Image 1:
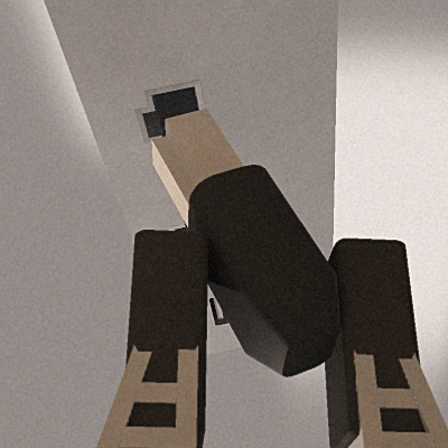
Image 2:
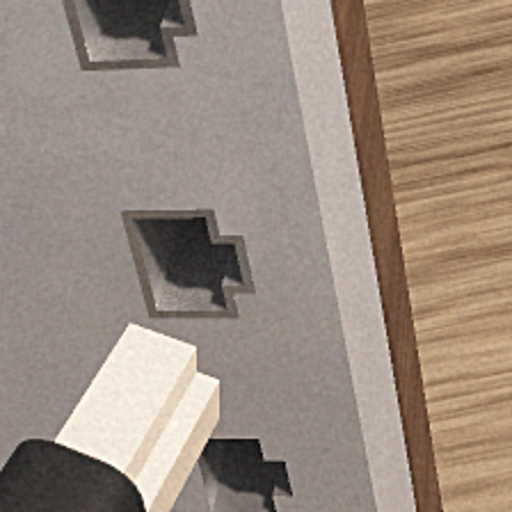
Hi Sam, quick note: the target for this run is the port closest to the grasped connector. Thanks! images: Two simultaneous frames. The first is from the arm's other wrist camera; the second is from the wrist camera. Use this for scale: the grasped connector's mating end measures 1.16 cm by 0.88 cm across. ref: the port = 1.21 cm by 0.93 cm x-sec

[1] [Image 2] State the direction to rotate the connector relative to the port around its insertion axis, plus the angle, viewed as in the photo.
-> counterclockwise, 10°

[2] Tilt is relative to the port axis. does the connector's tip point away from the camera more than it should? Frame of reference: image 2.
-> no

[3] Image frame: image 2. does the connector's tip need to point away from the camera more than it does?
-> yes

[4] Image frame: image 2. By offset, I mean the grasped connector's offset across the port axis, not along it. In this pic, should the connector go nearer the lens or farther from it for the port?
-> Nearer

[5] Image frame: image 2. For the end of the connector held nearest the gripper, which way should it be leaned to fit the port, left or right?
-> right

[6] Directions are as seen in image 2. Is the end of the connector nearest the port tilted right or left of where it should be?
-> right

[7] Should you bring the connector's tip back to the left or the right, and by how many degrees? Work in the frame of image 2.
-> The left, 14°

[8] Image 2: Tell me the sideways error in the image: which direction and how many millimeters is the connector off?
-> Right, 1.2 mm

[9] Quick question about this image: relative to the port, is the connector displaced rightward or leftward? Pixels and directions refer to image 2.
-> It's displaced rightward.

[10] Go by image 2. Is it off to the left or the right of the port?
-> right
